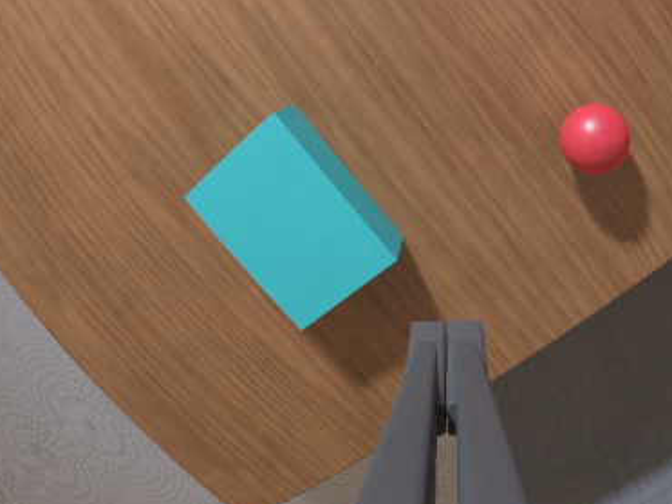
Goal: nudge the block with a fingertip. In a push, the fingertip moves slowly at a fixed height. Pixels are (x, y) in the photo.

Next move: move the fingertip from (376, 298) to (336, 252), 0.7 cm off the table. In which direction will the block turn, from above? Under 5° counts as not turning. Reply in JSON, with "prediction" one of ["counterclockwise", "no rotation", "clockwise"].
{"prediction": "no rotation"}
